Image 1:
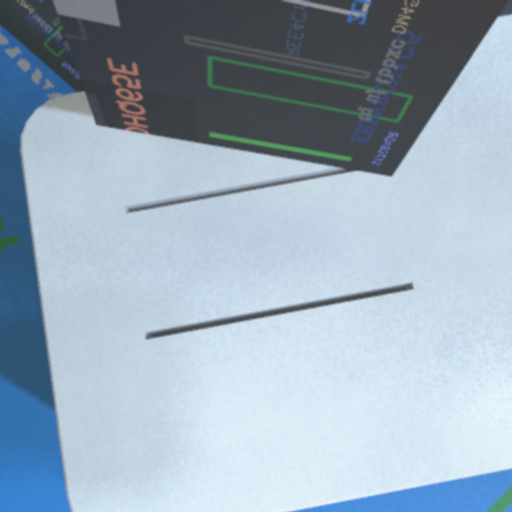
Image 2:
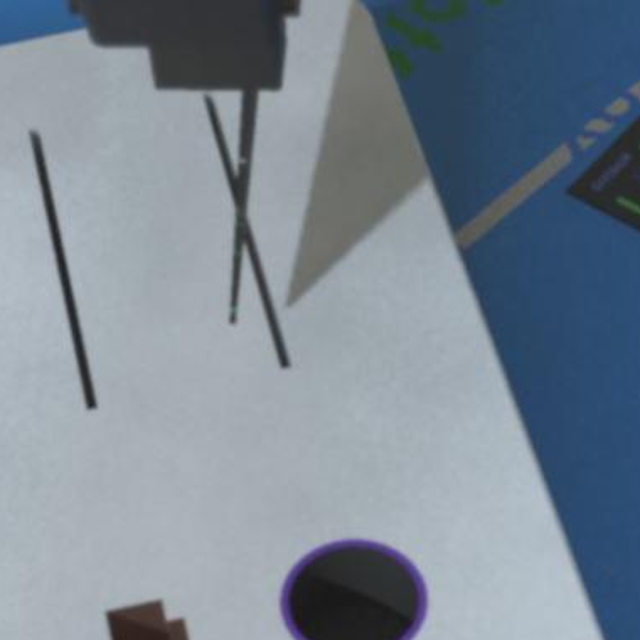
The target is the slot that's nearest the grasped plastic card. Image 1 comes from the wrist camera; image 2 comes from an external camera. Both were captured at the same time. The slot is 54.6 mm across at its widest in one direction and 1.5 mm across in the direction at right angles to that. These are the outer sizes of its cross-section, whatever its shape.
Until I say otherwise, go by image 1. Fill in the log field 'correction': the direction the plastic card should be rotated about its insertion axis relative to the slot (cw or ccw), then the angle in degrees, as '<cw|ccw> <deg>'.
ccw 17

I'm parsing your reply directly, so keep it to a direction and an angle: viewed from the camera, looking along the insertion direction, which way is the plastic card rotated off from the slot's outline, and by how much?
clockwise 17°

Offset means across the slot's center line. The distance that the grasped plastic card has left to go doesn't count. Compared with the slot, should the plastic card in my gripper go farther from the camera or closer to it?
It should go closer to the camera.

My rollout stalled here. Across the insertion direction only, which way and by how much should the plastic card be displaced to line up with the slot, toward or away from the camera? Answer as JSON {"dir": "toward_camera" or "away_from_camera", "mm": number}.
{"dir": "toward_camera", "mm": 1.6}

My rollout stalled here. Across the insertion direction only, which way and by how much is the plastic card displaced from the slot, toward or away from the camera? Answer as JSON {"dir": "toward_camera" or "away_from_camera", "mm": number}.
{"dir": "away_from_camera", "mm": 1.6}

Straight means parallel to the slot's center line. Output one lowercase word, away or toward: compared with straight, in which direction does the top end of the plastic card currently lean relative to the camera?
away

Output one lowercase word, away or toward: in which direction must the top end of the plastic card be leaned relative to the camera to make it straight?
toward

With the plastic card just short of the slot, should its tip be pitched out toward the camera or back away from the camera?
Back away from the camera

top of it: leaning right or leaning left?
right

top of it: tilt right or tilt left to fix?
left

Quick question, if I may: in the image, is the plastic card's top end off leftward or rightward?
It is off 11° rightward.
